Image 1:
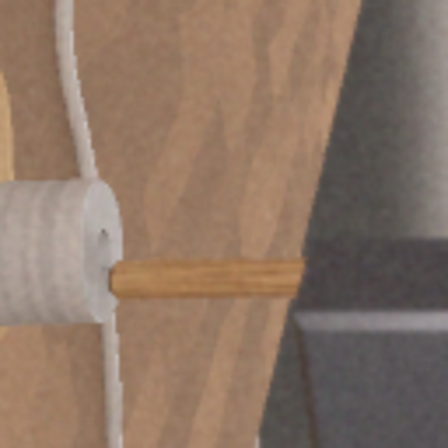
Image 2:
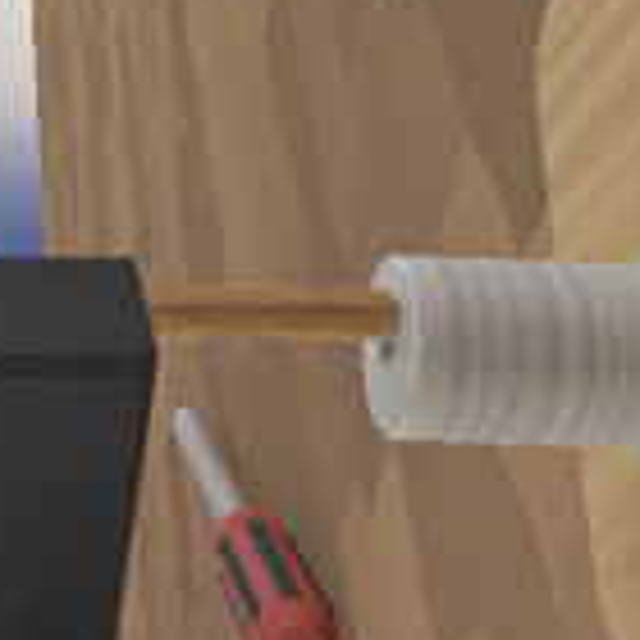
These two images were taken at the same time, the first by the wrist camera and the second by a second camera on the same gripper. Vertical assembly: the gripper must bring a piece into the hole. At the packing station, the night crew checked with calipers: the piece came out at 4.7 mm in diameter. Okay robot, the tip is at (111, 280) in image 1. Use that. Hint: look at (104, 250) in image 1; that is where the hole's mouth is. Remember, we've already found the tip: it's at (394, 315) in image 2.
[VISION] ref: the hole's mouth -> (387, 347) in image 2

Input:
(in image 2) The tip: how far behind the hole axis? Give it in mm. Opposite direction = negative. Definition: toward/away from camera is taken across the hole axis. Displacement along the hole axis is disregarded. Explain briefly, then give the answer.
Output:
Image 2: tip at (394, 315), hole at (387, 347)
Image 1: tip at (111, 280), hole at (104, 250)
Let g be the gap along the axis, d the offset away from image 2's camera, and s the offset downward in image 2
s ≈ -2.9 mm
In image 2 it looks -0.6 mm out along the axis: 0.96 g + 0.27 d = -0.6
In image 1 it looks 3.5 mm across the axis (down is positive): -0.96 d - 0.27 s = 3.5
Solving: g = 0.2 mm, d = -2.8 mm
=> -2.8

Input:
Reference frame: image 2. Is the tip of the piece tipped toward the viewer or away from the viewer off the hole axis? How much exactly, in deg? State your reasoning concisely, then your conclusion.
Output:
If it were straight, the piece would be seen about 74° from end-on
It's seen about 73° from end-on
Its rear end leans 74 - 73 = 1° toward the viewer, so its tip points away from the viewer
=> 1 deg away
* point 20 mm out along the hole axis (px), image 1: (278, 245)
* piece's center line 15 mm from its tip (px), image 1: (240, 278)
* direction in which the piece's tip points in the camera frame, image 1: [-1.00, 0.01, -0.02]
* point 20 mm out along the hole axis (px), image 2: (166, 338)
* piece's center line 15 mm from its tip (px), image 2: (226, 312)
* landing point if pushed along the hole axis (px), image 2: (396, 315)
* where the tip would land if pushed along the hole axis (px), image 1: (109, 280)

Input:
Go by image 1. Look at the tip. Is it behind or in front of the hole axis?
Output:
behind
